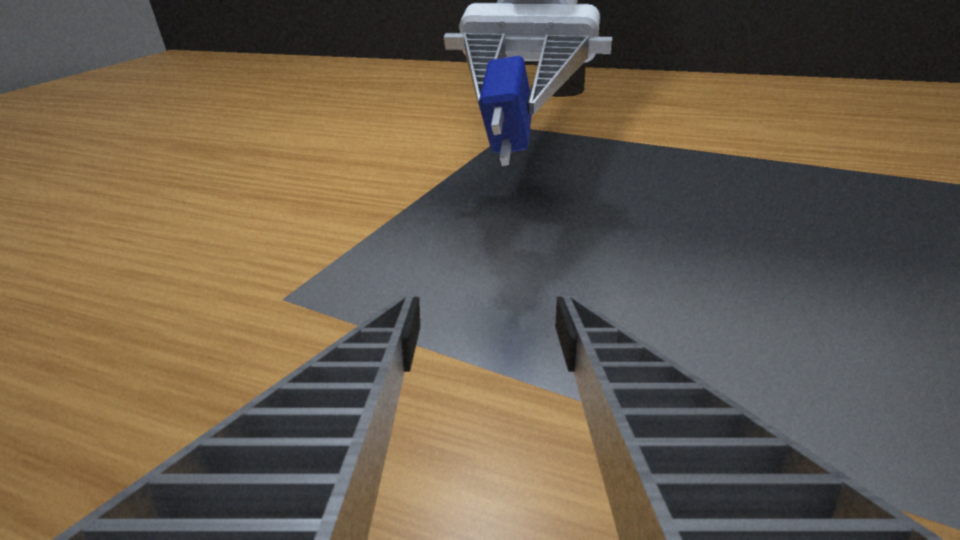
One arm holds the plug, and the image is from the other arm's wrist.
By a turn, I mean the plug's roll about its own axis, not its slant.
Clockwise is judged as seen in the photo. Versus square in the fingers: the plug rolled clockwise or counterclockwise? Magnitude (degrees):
counterclockwise, 9°

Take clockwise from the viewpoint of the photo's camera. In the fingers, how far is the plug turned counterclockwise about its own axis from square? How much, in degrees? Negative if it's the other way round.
9

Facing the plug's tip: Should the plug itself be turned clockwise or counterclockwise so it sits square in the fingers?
clockwise

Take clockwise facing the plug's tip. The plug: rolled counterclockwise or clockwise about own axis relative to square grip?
counterclockwise
